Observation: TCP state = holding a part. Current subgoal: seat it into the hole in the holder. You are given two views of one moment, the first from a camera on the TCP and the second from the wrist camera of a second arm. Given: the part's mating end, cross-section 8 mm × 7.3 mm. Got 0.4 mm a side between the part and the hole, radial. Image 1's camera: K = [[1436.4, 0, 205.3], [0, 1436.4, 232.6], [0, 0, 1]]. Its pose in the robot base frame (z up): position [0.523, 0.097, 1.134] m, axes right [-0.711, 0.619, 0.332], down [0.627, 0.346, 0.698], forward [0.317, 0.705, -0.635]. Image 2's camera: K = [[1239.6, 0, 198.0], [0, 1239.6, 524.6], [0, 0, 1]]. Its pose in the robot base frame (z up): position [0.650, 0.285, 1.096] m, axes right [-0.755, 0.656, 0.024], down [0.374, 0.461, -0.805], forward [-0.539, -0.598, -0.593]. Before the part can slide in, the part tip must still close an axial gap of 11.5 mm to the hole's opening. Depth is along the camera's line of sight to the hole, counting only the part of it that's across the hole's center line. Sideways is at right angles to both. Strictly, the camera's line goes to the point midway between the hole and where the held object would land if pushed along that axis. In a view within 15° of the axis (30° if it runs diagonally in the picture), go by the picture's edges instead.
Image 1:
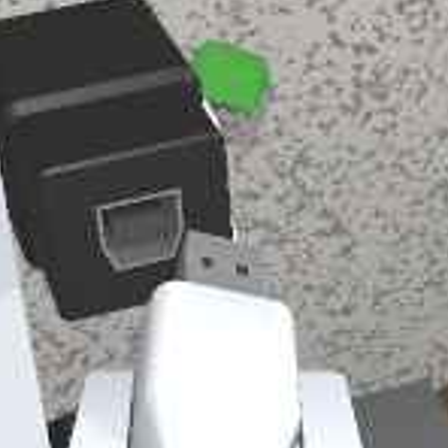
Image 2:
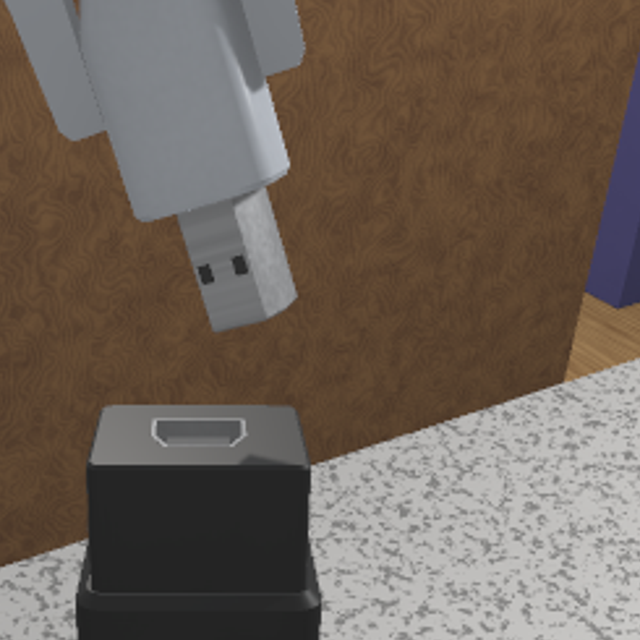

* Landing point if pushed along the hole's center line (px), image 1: (184, 211)
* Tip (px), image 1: (216, 265)
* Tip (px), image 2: (251, 317)
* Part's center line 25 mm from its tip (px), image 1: (215, 412)
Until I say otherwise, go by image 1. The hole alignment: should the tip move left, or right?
Left
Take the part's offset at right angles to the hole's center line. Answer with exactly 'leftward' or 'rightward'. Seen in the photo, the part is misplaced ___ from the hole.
rightward
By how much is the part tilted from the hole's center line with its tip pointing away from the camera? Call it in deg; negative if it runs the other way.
+8
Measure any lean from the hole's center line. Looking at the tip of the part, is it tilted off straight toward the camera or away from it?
Away
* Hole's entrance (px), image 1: (141, 231)
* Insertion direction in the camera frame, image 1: [-0.30, -0.51, 0.81]
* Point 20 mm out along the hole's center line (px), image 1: (194, 332)
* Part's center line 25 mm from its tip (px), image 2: (172, 59)
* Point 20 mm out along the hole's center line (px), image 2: (198, 231)
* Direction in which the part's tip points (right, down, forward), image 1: [0.01, -0.52, 0.86]
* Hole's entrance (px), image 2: (198, 433)
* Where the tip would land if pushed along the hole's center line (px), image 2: (249, 429)
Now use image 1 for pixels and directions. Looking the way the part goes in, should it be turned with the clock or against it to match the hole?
Against it
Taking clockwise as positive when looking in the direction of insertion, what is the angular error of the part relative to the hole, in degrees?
19°
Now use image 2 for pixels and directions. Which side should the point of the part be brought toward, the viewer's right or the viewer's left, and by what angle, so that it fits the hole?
The viewer's left, 18°
